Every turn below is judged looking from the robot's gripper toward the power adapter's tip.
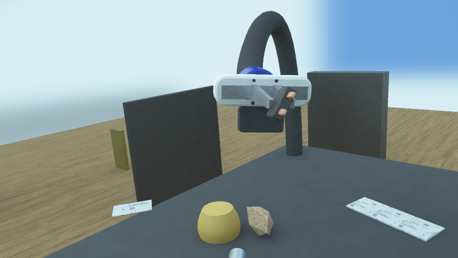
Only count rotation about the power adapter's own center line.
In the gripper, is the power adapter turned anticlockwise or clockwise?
anticlockwise
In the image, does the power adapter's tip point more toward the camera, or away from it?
toward
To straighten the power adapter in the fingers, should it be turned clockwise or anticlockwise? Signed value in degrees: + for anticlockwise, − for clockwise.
-27
